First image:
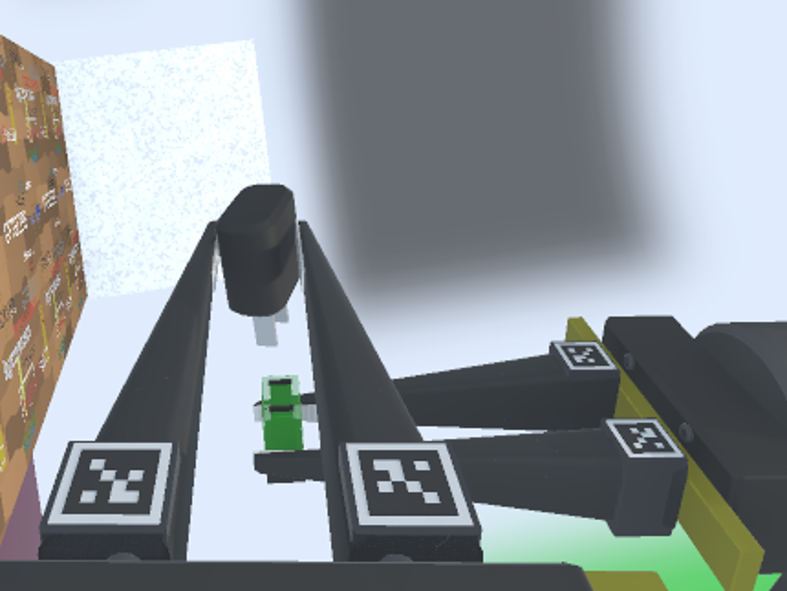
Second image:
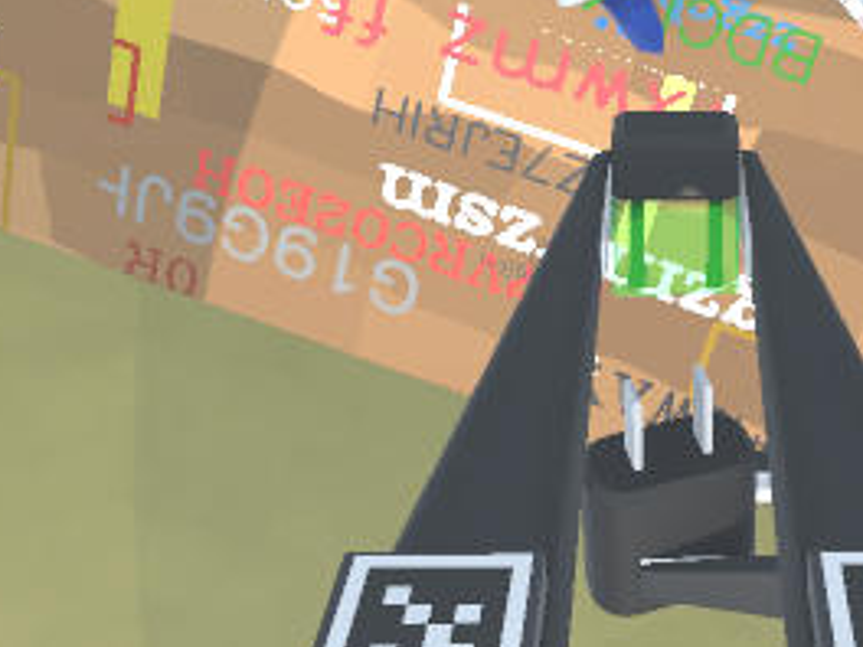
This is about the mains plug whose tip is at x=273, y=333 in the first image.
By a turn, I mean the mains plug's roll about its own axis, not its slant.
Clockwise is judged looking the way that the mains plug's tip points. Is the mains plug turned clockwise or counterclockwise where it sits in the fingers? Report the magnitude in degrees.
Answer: Clockwise, 17.8 degrees

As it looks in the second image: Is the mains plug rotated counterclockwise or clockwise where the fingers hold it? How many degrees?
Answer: Counterclockwise, 17.8 degrees

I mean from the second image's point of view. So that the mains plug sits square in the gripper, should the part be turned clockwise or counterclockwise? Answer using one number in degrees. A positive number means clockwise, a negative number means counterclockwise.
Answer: 17.8

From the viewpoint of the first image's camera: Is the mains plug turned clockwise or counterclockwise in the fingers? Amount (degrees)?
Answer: Clockwise, 17.8 degrees
